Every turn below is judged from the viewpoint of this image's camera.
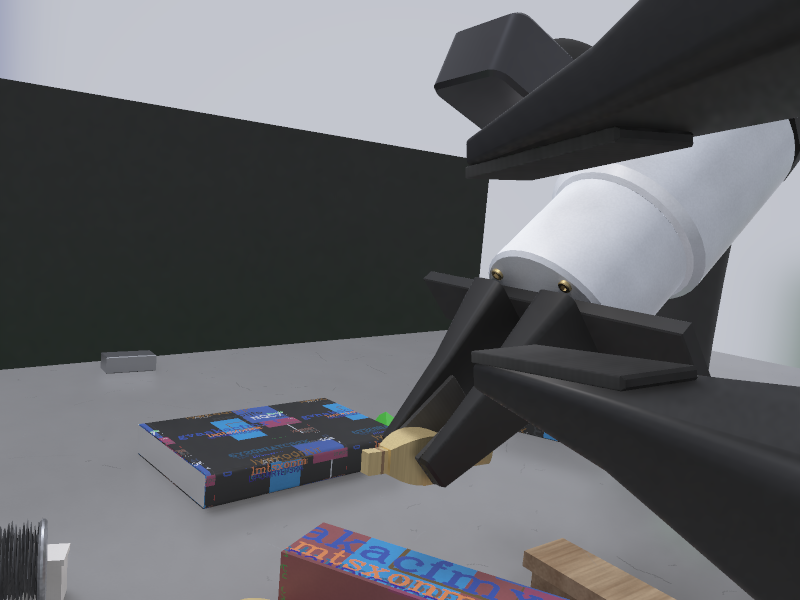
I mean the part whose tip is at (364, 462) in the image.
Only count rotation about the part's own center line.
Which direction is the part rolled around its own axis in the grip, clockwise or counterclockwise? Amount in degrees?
4° counterclockwise
